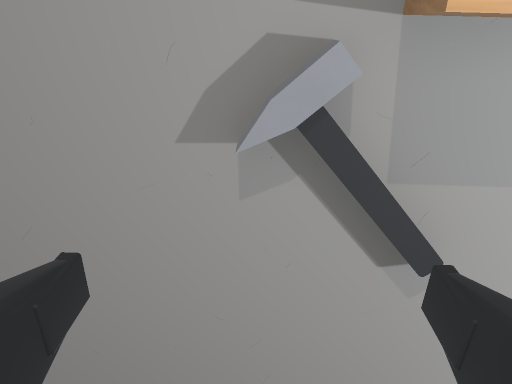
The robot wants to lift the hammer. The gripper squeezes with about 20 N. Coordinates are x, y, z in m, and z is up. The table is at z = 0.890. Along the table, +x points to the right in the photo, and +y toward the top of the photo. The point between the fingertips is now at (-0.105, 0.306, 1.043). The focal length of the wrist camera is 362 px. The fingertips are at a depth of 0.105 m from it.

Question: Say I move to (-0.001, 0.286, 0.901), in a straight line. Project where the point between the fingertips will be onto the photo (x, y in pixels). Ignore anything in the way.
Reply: (416, 169)

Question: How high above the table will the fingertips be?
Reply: 0.011 m

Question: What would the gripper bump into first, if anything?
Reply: The hammer

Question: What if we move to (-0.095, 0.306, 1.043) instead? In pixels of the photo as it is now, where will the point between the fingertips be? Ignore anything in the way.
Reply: (287, 281)

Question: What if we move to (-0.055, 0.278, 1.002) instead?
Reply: (373, 274)

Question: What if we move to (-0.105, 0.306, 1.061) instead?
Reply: (254, 327)

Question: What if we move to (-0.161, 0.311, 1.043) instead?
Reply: (59, 265)

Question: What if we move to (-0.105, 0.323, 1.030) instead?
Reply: (256, 209)

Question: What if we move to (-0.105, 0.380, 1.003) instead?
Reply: (258, 0)

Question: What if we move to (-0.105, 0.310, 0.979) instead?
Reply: (258, 181)

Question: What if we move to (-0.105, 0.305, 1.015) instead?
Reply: (257, 232)
